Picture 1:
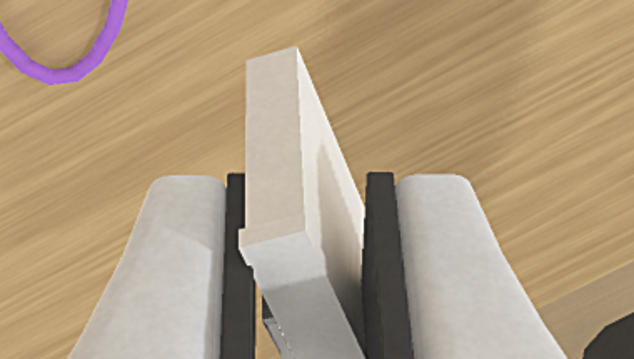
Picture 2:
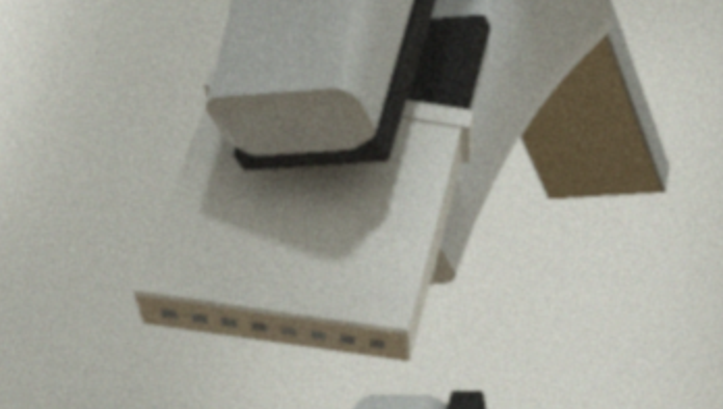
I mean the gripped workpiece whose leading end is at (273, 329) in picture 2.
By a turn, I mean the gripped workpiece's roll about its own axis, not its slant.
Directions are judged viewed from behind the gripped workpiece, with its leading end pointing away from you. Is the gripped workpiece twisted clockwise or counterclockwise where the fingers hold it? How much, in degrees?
counterclockwise, 19°
